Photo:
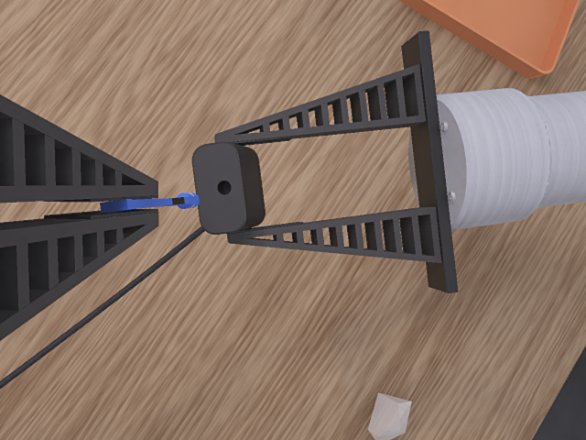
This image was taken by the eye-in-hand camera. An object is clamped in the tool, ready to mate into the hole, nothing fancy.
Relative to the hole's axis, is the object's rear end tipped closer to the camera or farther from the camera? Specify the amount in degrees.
4 deg closer

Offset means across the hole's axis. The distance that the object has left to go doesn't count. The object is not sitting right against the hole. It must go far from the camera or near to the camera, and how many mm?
Near to the camera, by 5.2 mm.
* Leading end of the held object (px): (192, 200)
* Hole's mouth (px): (224, 187)
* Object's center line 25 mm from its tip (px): (169, 202)
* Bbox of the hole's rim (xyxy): [217, 180, 231, 195]
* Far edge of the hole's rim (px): (217, 188)
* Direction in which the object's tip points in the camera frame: [0.14, -0.06, 0.99]
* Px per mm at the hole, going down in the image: 2.3
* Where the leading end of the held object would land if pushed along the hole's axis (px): (213, 198)
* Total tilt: 4 deg
